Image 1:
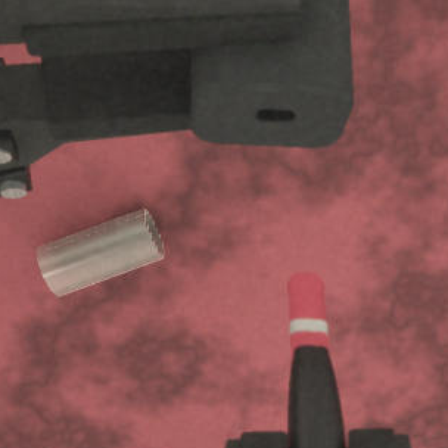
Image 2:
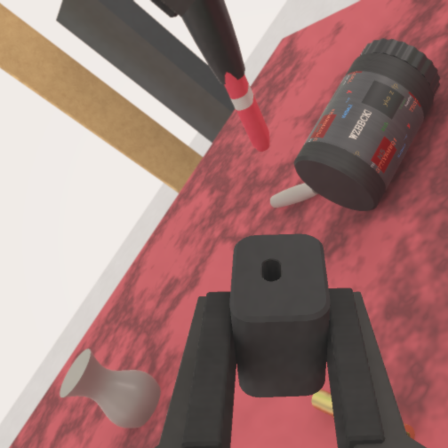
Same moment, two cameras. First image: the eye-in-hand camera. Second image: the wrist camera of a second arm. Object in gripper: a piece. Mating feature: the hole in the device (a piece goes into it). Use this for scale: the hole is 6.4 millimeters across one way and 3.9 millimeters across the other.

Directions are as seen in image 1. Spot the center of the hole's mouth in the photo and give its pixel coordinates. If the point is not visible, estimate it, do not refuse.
(275, 116)

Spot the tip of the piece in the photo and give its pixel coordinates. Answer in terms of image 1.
(305, 276)

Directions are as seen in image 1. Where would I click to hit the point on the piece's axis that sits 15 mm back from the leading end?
(310, 359)

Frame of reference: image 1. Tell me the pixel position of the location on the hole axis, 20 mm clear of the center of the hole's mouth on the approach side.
(278, 233)

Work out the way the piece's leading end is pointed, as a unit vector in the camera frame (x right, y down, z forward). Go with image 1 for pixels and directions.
[-0.08, -0.84, 0.54]

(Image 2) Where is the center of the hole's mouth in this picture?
(271, 269)

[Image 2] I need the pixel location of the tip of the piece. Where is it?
(263, 145)

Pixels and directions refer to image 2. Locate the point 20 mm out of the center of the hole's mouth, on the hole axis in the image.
(268, 190)

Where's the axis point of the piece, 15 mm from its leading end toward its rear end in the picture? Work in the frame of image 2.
(230, 69)

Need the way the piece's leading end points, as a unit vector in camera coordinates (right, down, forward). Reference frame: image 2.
[0.33, 0.70, 0.64]

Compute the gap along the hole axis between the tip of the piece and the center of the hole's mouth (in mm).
27.2

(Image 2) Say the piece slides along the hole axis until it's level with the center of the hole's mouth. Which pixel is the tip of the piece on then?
(268, 257)

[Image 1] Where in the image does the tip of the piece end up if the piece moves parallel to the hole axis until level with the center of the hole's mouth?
(299, 115)

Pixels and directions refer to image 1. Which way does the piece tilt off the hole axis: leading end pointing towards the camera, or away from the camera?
away

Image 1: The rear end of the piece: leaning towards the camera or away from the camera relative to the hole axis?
towards

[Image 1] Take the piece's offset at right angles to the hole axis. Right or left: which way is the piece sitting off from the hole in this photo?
right

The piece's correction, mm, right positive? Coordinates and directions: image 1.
-3.9 mm

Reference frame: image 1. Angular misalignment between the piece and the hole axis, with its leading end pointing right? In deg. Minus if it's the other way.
-1
